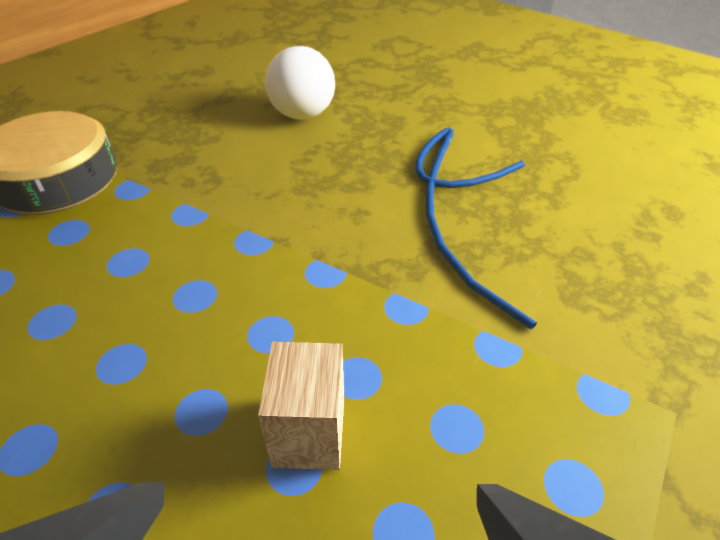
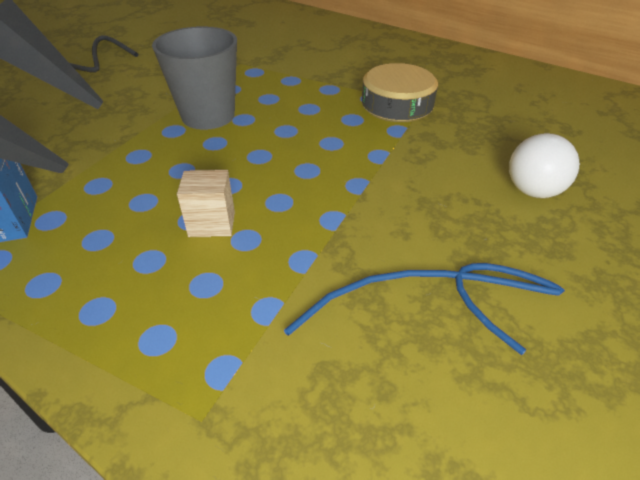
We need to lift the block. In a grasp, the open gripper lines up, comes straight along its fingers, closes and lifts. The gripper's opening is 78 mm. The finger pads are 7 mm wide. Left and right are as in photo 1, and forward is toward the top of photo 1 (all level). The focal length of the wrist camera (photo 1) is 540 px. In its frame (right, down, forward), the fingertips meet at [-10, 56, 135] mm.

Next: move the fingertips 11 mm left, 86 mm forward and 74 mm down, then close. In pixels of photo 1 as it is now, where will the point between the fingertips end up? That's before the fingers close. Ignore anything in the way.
[314, 373]

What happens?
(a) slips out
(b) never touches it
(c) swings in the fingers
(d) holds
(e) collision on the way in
d

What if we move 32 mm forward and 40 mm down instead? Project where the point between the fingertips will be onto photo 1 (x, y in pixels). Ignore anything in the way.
[331, 447]

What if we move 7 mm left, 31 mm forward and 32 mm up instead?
[291, 316]

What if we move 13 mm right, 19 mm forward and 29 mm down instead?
[369, 472]

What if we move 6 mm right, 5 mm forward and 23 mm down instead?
[344, 510]

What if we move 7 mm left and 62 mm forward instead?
[310, 305]

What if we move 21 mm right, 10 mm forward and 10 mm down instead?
[398, 472]
